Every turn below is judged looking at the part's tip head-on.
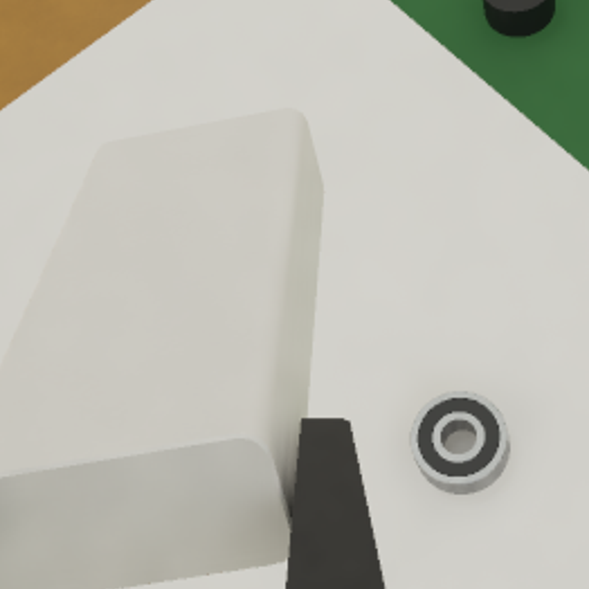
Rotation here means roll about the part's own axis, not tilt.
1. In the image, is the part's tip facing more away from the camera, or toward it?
Away
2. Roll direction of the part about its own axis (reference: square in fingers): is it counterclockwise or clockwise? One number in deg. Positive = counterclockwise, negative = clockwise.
-11
